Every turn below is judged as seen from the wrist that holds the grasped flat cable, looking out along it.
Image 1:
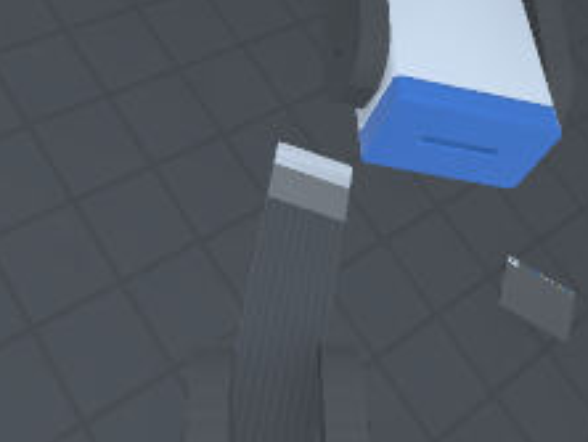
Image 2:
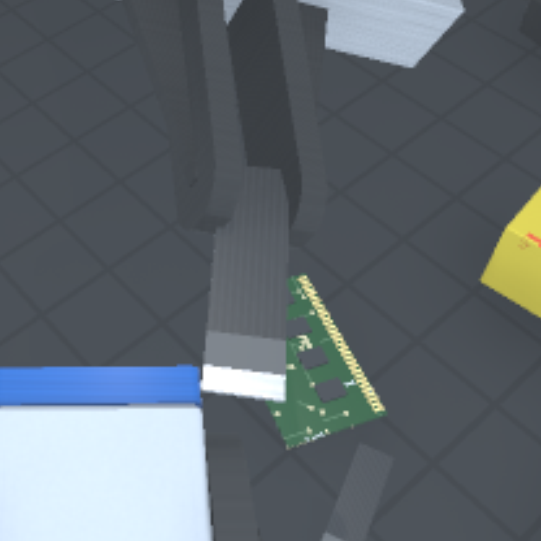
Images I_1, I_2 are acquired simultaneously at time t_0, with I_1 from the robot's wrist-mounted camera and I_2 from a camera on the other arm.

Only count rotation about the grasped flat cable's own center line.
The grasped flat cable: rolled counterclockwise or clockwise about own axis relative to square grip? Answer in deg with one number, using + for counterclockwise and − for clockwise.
-19
